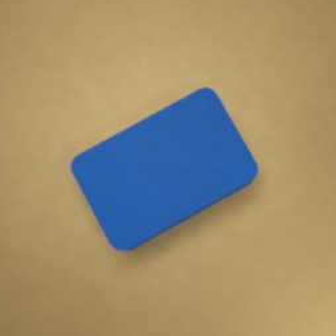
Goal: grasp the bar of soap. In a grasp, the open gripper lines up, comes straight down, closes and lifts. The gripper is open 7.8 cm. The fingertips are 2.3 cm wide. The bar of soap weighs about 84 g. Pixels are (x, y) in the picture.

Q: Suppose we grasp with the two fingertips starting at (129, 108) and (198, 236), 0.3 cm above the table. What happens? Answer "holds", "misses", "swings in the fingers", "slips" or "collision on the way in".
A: holds
